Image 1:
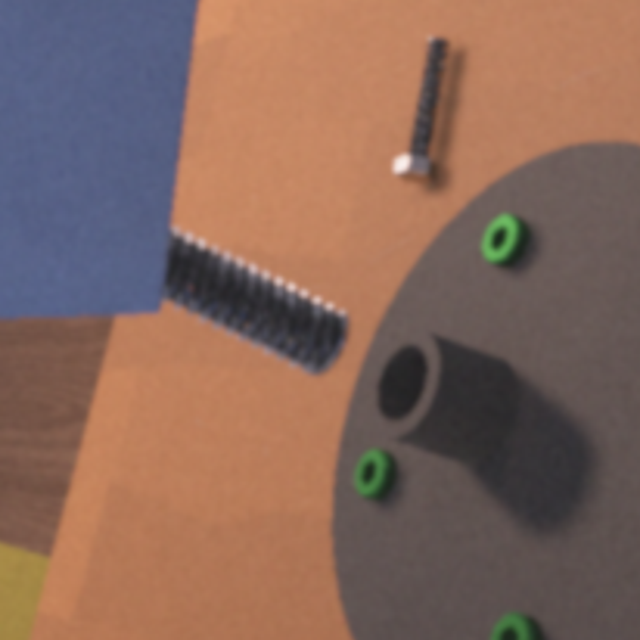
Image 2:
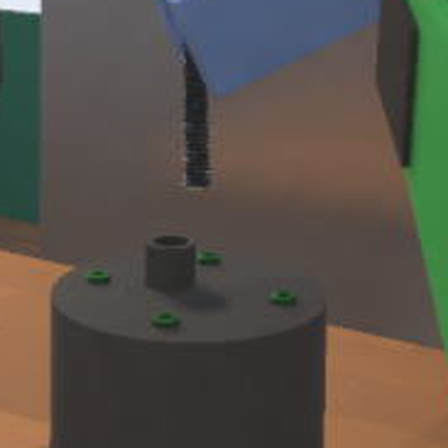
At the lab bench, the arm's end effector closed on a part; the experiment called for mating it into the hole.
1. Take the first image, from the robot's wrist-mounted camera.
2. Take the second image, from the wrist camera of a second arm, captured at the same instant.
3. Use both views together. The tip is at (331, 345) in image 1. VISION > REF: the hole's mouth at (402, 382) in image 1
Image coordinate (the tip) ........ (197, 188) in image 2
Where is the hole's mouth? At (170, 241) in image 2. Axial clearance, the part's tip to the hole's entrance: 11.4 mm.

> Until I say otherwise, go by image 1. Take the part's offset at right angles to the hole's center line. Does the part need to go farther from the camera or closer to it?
Farther from the camera, by 6.2 mm.

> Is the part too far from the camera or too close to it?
Too close to the camera, by 6.2 mm.

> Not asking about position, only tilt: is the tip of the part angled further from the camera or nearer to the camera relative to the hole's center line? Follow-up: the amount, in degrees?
Nearer, 8.8°

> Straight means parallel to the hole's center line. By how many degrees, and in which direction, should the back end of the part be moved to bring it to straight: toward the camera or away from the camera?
8.8°, toward the camera

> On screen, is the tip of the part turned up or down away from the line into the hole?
down

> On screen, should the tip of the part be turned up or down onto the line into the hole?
up
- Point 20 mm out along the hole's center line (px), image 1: (204, 312)
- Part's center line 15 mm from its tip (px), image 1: (170, 265)
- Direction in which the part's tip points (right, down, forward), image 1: [0.89, 0.44, 0.13]
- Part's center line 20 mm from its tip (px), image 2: (195, 82)
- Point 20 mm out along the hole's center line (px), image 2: (171, 139)
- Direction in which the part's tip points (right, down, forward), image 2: [0.02, 0.99, -0.12]
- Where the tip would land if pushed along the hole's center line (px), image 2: (196, 247)
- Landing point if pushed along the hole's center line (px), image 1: (446, 386)
